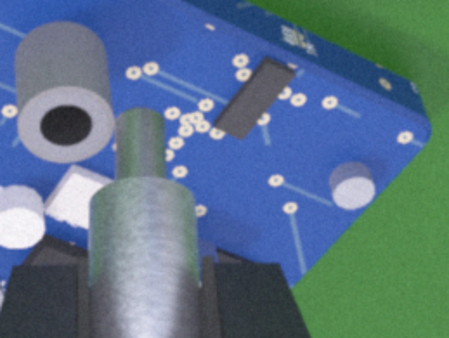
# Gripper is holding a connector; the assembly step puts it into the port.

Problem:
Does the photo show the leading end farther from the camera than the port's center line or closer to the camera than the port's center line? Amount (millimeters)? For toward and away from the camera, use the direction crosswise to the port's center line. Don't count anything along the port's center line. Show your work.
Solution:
Leading end at [139, 116], port at [66, 125]
Gap along the axis ≈ 0.8 mm
Pushed straight in, it lands at [139, 111]
Its miss has a component of 5.0 px closer to the camera
Scale that way ≈ 7.23 px/mm
Offset = 5.0 / 7.23 = 0.7 mm
Answer: Closer, 0.7 mm
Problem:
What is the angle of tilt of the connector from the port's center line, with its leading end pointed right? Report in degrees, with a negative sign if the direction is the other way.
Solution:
5
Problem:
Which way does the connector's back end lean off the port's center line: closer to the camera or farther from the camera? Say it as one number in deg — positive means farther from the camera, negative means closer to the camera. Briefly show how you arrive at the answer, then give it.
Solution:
If it were straight, the connector would be seen about 39° from end-on
It's seen about 57° from end-on
Its back end leans 57 - 39 = 18° farther from the camera, so its leading end points closer to the camera
Answer: 18
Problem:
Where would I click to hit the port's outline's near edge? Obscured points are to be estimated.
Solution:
[63, 104]
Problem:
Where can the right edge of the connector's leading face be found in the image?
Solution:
[157, 115]
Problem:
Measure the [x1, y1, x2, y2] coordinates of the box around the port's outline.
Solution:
[39, 104, 92, 146]
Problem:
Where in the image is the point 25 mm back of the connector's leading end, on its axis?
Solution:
[145, 325]
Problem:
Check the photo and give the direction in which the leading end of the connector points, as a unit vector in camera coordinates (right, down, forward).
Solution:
[0.00, -0.90, 0.44]
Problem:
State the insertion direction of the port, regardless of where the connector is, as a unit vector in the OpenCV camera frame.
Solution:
[-0.06, -0.71, 0.70]
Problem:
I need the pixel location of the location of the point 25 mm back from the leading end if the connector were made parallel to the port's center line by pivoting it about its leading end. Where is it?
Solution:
[162, 277]
